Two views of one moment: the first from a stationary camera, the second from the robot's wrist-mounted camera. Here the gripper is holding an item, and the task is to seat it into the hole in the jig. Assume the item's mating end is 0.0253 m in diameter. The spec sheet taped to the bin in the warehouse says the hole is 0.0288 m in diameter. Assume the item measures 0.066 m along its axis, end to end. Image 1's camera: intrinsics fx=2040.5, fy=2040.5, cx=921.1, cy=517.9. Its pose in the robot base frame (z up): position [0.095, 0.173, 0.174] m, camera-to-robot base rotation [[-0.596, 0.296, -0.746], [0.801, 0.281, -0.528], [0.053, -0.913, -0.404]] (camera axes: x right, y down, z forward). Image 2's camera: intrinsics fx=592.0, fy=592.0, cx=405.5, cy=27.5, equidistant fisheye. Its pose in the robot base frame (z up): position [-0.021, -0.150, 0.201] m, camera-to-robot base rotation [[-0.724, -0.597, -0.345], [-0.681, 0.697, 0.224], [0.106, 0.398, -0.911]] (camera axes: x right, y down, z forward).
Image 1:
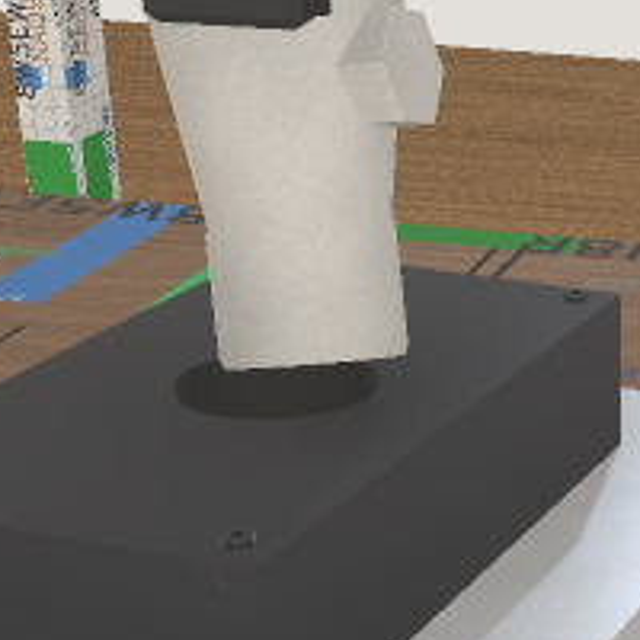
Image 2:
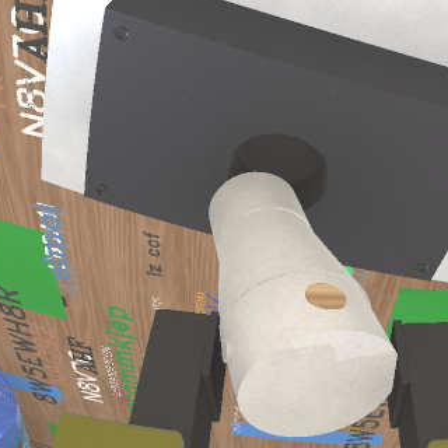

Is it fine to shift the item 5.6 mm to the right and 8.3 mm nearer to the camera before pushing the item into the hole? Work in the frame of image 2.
Not yet. Swing the item's back end 16 degrees to the left and 9 degrees further from the camera, pivoting on its tip. Then make that move, and guide it straight in.
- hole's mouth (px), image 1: (278, 383)
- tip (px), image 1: (315, 361)
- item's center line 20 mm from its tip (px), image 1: (299, 216)
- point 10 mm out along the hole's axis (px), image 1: (272, 316)
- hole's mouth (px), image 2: (278, 176)
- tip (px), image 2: (253, 208)
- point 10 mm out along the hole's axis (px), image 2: (275, 198)
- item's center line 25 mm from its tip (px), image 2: (272, 263)
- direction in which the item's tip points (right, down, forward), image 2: [-0.40, -0.28, 0.87]
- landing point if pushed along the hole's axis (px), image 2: (255, 195)
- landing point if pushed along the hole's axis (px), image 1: (318, 402)
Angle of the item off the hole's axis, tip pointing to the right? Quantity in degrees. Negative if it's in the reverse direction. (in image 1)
2
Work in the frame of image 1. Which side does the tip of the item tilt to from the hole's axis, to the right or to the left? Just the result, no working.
right
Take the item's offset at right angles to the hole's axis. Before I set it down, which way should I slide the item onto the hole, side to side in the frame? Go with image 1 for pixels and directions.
Left
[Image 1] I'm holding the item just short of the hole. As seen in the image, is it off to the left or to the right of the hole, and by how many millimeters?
To the right, 5.3 mm
